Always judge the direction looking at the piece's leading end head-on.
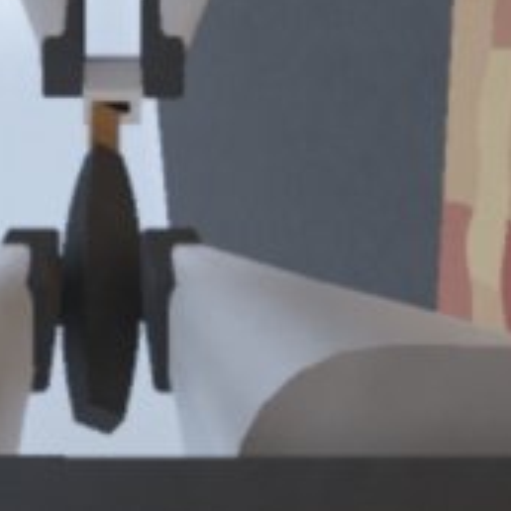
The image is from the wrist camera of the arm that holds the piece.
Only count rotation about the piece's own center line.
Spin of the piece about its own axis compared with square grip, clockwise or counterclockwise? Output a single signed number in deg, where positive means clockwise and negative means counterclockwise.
-31
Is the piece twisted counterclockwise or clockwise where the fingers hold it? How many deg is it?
Counterclockwise, 31°
